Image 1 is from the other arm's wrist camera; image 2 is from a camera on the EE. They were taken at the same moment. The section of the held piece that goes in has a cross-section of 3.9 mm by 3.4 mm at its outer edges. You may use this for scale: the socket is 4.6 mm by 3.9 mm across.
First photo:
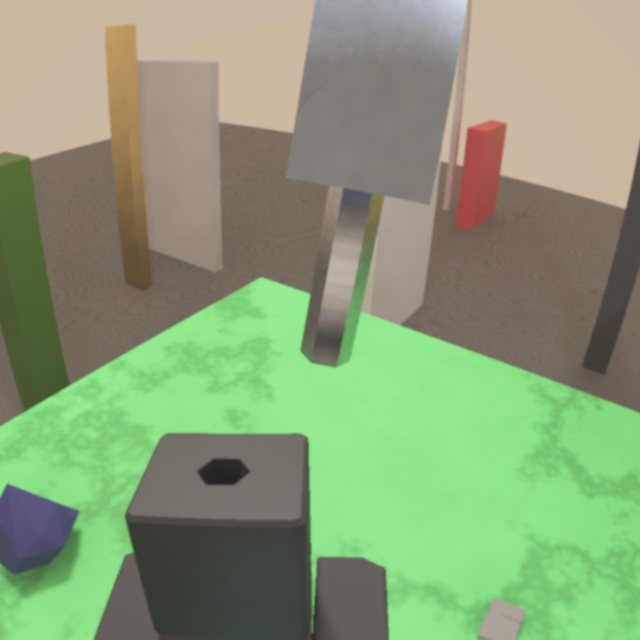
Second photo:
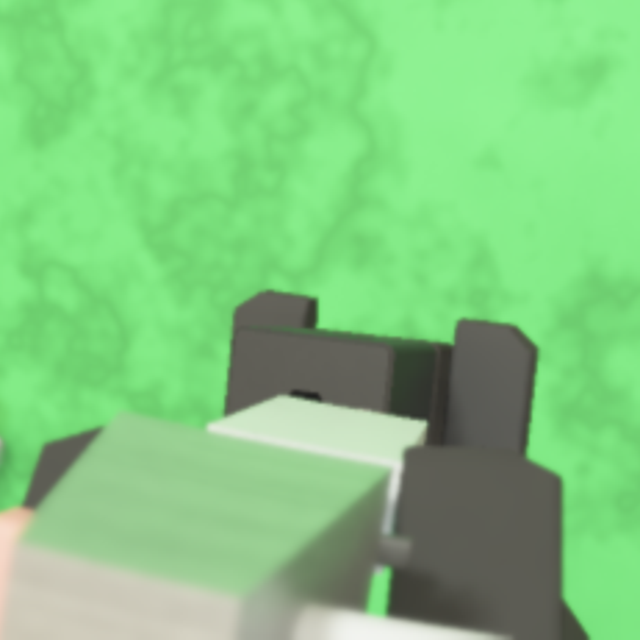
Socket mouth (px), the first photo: (223, 471)
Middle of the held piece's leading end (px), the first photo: (324, 357)
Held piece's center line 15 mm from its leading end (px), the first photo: (362, 160)
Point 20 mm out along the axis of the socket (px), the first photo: (200, 236)
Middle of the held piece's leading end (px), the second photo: (367, 432)
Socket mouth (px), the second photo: (303, 415)
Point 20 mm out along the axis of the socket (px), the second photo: (205, 427)
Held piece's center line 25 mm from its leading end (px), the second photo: (321, 475)
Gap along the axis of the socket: 10.3 mm
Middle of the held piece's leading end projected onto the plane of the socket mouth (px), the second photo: (404, 424)
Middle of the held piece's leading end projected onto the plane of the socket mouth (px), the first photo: (326, 469)
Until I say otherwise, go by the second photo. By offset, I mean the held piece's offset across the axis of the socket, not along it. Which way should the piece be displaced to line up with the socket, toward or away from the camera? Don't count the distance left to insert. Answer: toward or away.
away
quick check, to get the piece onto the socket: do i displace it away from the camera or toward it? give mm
away from the camera, 8.4 mm
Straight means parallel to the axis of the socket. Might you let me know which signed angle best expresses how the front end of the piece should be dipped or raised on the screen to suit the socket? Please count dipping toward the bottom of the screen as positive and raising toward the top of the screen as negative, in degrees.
+3.8°
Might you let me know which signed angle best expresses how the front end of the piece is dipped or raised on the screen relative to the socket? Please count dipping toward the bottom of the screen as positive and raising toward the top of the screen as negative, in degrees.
-3.8°
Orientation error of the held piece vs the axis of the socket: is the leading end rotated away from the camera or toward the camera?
Away
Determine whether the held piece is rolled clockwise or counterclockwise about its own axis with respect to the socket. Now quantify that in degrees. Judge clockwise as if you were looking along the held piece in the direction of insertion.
3.9° clockwise
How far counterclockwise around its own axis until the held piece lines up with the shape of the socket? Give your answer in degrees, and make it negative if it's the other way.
3.9
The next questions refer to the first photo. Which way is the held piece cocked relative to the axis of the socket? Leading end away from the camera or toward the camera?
Away
